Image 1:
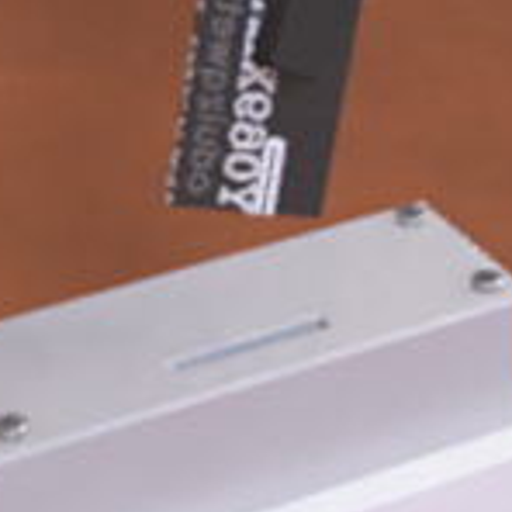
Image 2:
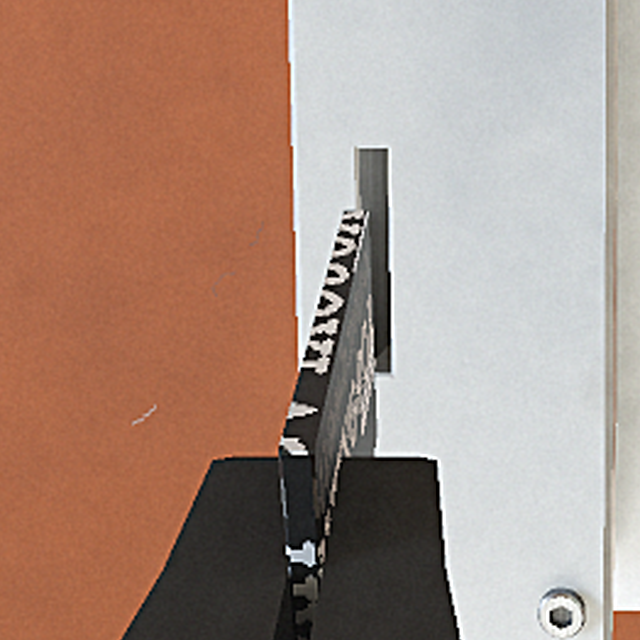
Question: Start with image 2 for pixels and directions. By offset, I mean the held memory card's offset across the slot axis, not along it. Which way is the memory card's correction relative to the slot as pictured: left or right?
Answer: Left
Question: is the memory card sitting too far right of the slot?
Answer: yes
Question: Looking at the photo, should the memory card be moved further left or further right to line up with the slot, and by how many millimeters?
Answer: Further left, 3.8 mm
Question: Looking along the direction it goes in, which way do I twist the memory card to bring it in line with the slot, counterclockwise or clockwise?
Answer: Twist it 2° counterclockwise.
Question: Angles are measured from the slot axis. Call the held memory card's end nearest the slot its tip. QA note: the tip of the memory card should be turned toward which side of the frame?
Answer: Right
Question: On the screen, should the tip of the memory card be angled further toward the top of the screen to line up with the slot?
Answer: No
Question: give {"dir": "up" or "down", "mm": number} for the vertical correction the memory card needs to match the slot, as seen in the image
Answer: {"dir": "up", "mm": 2.3}
